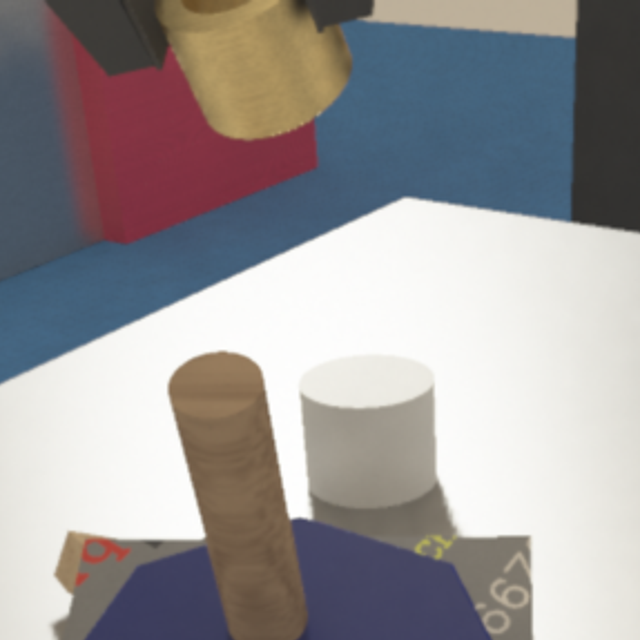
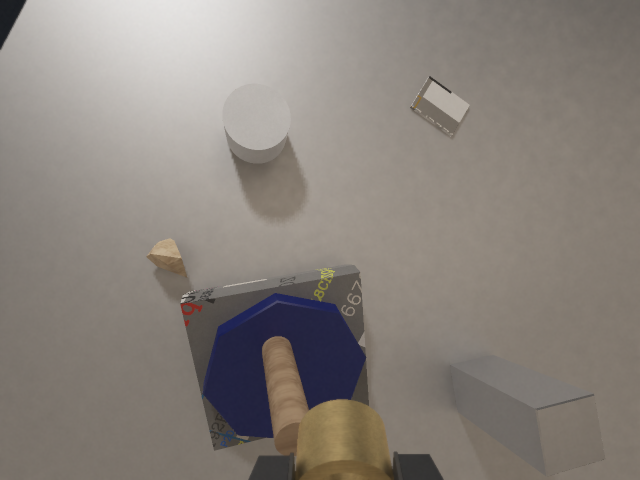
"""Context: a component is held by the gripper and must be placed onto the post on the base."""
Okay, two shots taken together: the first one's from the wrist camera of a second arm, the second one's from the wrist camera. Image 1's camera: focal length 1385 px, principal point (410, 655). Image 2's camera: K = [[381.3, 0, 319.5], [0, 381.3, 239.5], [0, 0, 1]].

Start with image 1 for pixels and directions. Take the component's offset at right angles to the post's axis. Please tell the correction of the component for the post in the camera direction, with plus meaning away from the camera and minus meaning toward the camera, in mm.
-25.4 mm
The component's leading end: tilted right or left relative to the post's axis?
right
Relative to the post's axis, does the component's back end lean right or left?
left
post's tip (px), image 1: (215, 383)
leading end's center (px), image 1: (278, 87)
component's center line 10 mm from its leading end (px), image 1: (251, 23)
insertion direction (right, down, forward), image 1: [0.05, 0.59, 0.81]
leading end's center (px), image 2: (341, 432)
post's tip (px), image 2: (295, 439)
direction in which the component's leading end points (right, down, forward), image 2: [0.01, -0.37, 0.93]
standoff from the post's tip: 29.6 mm
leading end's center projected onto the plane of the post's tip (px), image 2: (317, 364)
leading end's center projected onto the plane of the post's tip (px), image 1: (302, 258)
